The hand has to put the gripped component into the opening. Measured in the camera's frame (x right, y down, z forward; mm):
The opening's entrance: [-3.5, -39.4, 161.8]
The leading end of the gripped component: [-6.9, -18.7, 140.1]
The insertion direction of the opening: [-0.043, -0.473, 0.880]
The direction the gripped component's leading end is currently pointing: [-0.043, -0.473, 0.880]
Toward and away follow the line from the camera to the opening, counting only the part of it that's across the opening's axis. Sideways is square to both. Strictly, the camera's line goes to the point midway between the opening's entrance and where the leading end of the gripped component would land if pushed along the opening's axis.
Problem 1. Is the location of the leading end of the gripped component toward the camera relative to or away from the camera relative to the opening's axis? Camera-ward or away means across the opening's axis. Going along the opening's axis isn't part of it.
Away
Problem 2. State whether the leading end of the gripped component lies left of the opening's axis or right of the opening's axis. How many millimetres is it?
Left, 4.8 mm
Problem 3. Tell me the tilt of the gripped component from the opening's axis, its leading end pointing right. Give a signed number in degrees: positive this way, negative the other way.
0
